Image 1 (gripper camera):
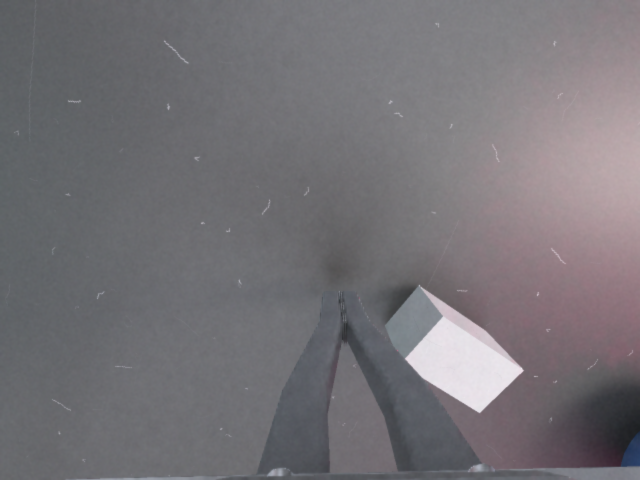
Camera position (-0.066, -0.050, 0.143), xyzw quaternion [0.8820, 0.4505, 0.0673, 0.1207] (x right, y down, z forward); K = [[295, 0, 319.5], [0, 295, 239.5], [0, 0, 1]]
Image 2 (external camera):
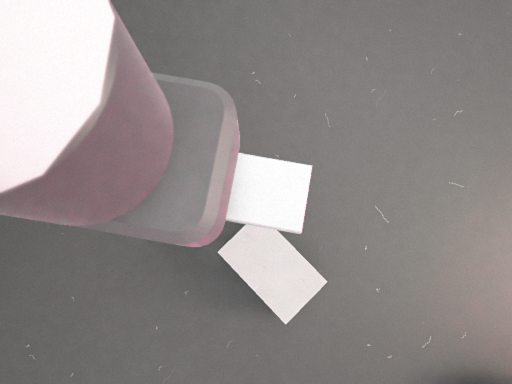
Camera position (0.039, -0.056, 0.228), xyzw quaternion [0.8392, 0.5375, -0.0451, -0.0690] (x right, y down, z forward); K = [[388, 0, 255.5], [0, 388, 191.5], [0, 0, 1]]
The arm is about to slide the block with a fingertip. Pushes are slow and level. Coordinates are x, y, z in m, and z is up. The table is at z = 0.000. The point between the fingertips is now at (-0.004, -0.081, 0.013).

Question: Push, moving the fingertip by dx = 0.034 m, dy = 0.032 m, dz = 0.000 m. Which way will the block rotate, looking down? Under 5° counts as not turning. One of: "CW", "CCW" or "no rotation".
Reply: CW

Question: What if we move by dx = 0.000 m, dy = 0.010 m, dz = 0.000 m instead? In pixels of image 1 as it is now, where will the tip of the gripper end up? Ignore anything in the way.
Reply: (357, 289)
